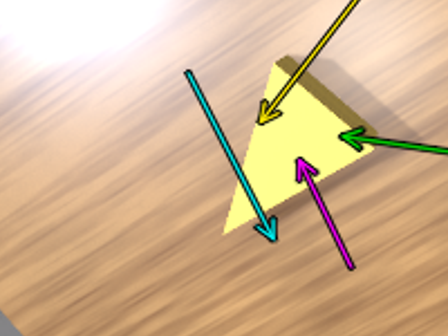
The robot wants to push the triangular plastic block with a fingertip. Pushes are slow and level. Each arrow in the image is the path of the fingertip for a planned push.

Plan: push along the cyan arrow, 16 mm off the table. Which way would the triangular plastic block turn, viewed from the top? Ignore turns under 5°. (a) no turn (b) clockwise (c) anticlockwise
c
